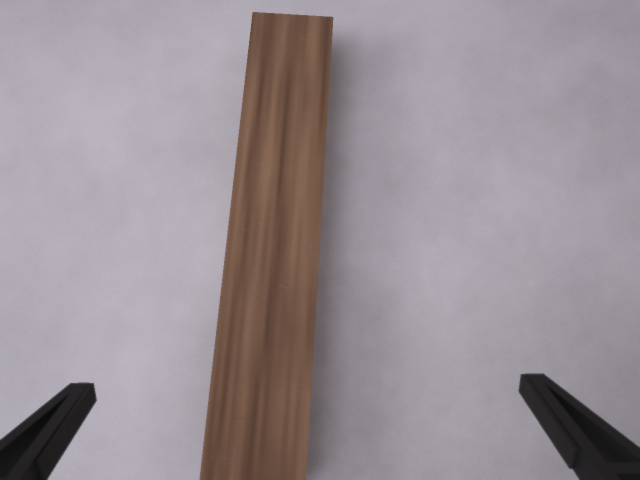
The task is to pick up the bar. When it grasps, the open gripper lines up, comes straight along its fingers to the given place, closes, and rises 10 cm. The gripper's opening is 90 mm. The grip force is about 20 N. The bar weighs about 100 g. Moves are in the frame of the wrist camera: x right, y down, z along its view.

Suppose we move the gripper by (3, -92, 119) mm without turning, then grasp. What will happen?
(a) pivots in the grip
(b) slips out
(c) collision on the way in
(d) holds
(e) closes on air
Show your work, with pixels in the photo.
Open fingertips: (219, 104) and (421, 103)
Their height above the table: 16 mm
Way in: clear.
The fingers overlap it by 12 mm from their tips.
Width at the pads: 38 mm
Once gripped, the pads press on it about 10° from head-on.
Weight: about 100 g
Center of mass: (277, 228)
The pads can hold that.
Answer: d
